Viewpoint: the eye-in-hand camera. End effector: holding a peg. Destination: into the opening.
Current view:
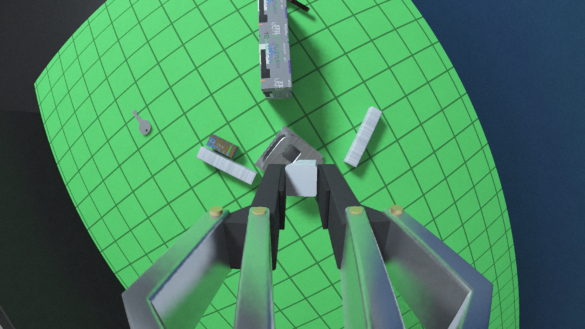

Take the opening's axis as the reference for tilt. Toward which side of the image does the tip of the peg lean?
Right
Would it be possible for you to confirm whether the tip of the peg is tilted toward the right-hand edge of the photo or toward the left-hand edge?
It is tilted toward the right-hand edge.
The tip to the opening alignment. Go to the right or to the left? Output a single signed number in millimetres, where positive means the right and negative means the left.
0.0
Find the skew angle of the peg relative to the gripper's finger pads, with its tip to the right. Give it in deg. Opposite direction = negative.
+6
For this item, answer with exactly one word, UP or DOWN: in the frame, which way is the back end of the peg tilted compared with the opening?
UP
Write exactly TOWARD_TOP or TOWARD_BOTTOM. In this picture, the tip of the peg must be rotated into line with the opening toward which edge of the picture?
TOWARD_TOP
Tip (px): [307, 169]
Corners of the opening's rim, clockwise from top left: [290, 143], [301, 152], [292, 163], [281, 155]
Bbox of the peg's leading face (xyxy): [297, 159, 317, 179]
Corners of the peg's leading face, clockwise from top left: [297, 159], [317, 159], [316, 179], [297, 179]
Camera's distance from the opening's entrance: 29.4 cm
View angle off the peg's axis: 5°
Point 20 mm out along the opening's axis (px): [294, 156]
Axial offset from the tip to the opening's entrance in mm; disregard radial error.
Hard to tell when looking along the axis: roughly 70 to 101 mm. A look from the side would settle it.
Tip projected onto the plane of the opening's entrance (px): [291, 153]
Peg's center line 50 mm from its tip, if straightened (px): [324, 186]
